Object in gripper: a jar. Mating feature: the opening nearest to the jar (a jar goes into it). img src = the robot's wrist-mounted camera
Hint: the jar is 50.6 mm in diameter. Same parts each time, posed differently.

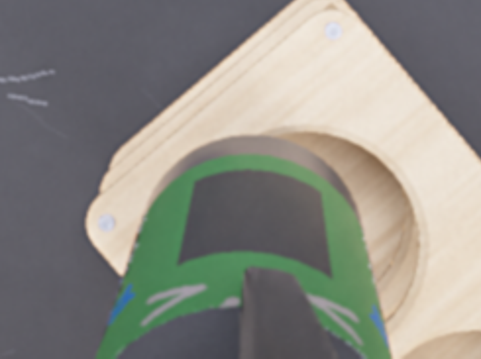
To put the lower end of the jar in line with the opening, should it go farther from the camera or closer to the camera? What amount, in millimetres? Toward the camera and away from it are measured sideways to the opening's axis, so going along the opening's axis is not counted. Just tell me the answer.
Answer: farther, 4.1 mm
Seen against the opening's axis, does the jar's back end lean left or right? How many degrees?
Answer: left, 1.2°
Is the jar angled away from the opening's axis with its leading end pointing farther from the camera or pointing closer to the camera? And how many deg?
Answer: closer, 2.4°
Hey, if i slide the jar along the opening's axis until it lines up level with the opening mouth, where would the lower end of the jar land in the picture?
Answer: (251, 232)
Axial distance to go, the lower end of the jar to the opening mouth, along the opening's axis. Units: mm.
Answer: 6.1 mm

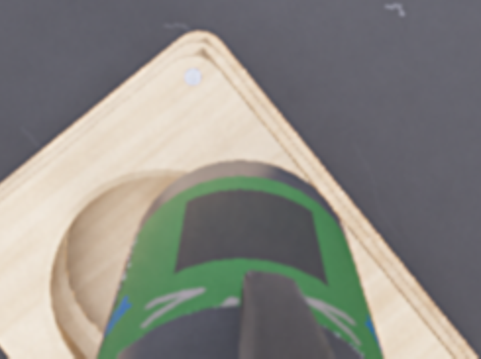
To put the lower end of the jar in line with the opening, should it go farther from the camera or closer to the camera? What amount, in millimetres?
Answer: farther, 9.5 mm
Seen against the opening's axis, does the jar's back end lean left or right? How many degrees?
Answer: 0.0°
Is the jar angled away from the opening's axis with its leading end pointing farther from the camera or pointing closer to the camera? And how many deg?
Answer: 0.0°
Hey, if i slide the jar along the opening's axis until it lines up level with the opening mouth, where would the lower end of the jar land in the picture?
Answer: (240, 257)
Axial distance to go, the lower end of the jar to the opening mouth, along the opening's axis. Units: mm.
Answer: 7.3 mm

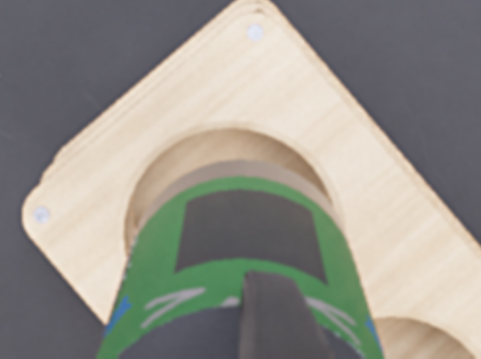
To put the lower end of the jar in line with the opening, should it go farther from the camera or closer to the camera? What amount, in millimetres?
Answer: closer, 0.7 mm
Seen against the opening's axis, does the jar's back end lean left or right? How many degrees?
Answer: 0.0°
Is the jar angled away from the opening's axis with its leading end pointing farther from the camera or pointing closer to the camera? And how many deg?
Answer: 0.0°
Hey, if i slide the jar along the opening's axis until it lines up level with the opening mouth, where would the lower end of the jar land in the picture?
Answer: (240, 239)
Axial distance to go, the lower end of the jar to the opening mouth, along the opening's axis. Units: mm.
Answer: 20.3 mm

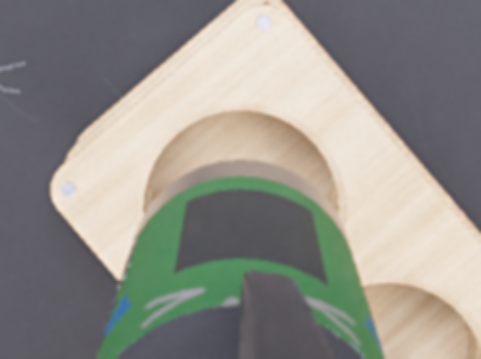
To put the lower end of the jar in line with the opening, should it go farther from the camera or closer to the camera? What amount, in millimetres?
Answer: 0.0 mm
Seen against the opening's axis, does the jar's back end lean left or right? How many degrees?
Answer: 0.0°
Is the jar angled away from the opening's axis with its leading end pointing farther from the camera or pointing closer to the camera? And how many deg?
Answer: 0.0°
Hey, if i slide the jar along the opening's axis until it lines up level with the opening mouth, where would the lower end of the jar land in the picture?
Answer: (240, 209)
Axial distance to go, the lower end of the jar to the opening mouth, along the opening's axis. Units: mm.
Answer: 45.0 mm

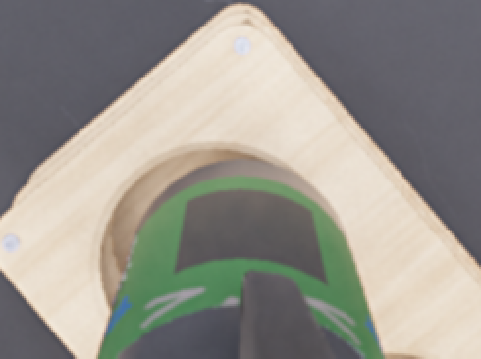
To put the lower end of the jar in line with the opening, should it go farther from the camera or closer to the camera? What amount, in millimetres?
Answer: closer, 0.2 mm
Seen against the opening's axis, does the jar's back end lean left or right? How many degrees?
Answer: 0.0°
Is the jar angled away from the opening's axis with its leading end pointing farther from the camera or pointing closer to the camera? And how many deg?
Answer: 0.0°
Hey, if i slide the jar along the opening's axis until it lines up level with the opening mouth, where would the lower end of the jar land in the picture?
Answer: (240, 268)
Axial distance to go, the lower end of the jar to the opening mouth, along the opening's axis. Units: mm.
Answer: 0.3 mm

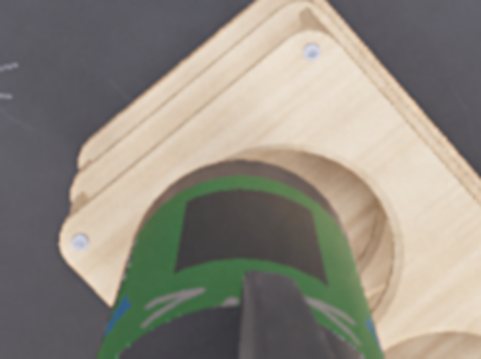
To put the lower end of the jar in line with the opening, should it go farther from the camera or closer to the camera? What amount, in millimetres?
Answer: farther, 1.6 mm
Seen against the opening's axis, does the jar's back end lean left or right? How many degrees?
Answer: left, 1.3°
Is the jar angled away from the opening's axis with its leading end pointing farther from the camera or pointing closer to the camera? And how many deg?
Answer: farther, 10.6°
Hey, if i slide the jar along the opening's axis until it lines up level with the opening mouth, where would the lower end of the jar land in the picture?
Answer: (239, 258)
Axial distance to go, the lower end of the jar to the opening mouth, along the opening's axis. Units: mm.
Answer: 4.7 mm

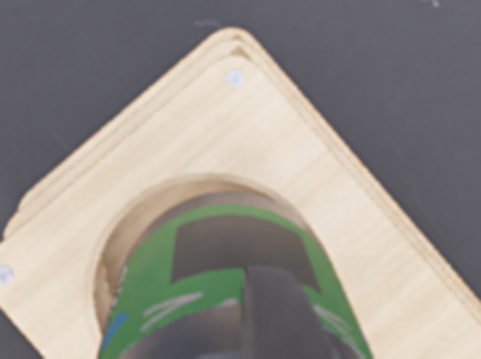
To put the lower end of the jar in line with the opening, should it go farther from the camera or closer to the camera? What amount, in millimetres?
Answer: closer, 0.6 mm
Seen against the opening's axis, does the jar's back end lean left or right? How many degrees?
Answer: right, 0.6°
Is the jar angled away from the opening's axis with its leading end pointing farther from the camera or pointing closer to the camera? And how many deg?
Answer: farther, 5.7°
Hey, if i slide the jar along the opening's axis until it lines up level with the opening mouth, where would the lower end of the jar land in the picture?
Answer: (227, 298)
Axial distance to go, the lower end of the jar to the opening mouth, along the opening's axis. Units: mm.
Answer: 2.8 mm
